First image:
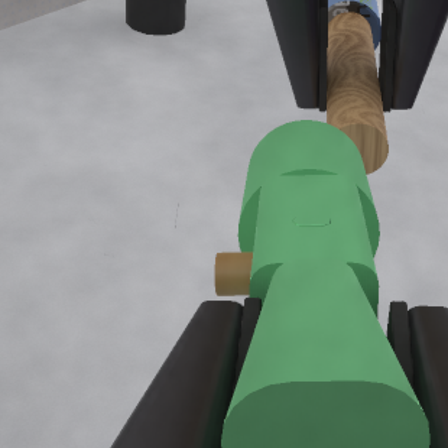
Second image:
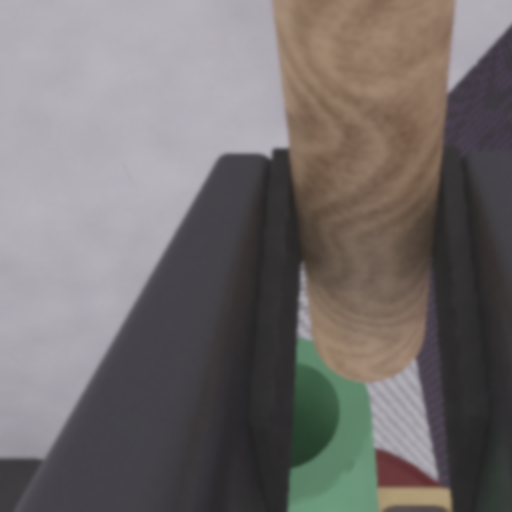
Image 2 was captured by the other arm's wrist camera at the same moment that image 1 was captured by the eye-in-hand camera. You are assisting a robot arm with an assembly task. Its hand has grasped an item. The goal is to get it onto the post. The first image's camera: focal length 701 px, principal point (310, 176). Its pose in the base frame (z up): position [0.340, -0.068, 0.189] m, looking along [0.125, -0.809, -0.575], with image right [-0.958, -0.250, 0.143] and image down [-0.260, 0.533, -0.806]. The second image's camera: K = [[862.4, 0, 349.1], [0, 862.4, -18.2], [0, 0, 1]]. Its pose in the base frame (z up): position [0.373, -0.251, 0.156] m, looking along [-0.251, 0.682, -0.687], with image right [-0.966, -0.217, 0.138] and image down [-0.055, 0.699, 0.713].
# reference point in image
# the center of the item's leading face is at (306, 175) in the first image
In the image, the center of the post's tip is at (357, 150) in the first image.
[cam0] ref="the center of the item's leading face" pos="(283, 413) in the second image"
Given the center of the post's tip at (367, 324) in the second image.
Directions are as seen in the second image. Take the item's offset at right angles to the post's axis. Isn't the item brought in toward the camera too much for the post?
Yes
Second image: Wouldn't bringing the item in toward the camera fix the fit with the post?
No
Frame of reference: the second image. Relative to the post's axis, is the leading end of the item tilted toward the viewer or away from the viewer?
Away
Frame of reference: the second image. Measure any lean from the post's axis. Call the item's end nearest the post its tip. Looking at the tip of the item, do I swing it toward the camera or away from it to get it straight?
Toward
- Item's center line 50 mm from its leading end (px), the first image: (315, 374)
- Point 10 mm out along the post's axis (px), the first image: (360, 182)
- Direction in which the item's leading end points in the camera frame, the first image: [-0.02, -0.36, 0.93]
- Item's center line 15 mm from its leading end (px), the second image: (296, 490)
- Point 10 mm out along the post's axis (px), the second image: (367, 365)
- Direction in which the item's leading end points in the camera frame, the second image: [-0.06, -0.85, -0.53]
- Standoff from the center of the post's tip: 13 mm
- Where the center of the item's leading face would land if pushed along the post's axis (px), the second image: (273, 361)
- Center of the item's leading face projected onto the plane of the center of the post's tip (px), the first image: (307, 132)
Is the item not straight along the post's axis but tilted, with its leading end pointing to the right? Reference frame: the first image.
No
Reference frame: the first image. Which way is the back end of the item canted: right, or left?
It's canted right.
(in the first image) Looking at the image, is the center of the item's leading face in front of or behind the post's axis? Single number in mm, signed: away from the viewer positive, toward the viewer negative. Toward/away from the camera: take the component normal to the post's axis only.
-4
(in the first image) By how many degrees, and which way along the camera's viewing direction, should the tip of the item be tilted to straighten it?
12° toward the camera
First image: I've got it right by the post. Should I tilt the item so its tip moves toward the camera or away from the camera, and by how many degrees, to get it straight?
Tip toward the camera, 12°
